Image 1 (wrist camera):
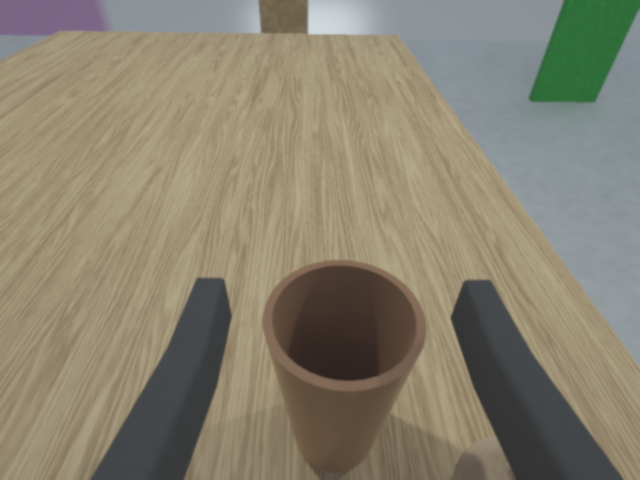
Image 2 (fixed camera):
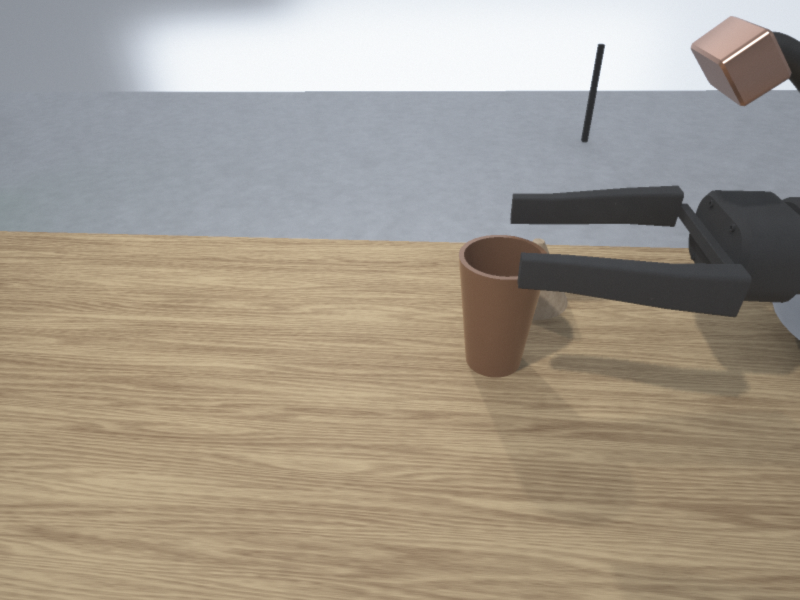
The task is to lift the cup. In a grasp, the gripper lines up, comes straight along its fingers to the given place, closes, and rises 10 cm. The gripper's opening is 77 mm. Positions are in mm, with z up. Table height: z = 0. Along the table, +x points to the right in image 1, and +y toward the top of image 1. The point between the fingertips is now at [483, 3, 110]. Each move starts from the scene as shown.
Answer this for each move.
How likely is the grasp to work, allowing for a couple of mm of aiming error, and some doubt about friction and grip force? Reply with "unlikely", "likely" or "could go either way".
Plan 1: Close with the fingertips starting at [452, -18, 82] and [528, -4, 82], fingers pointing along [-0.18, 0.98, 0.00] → unlikely
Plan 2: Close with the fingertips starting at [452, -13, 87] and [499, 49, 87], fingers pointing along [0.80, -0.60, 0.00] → could go either way
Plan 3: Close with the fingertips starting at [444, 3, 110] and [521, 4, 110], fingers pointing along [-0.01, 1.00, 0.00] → unlikely
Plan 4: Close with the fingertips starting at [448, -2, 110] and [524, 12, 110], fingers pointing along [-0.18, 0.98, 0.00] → unlikely
